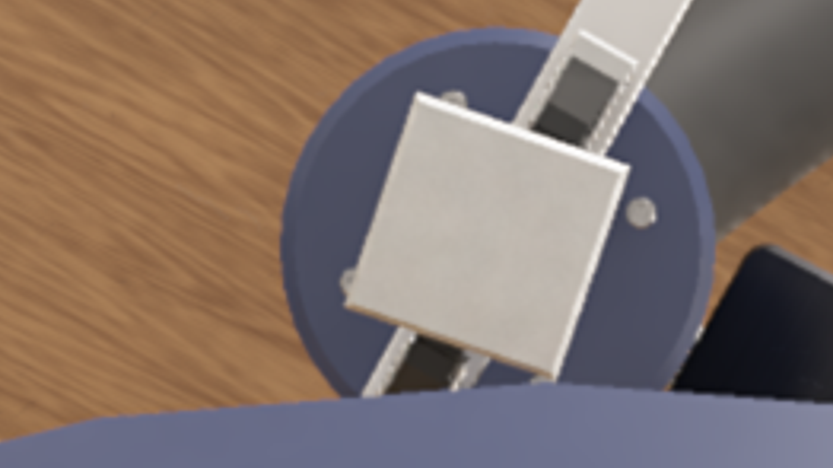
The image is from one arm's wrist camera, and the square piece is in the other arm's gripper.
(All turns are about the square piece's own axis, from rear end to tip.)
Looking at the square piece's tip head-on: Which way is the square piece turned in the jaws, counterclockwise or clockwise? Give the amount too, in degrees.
10° counterclockwise
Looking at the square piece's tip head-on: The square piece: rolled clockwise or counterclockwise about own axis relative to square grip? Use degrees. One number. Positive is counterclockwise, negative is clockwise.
10
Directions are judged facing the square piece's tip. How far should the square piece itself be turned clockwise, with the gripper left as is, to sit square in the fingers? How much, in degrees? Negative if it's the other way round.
10
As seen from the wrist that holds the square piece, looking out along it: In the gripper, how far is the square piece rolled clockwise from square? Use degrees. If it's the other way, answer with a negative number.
10
